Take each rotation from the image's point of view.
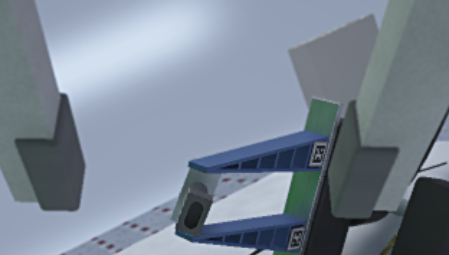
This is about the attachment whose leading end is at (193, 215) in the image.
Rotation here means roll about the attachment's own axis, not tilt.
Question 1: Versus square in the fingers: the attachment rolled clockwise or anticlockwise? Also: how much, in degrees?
clockwise, 10 degrees

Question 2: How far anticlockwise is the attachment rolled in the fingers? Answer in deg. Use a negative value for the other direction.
-10

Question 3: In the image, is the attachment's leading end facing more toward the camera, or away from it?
toward
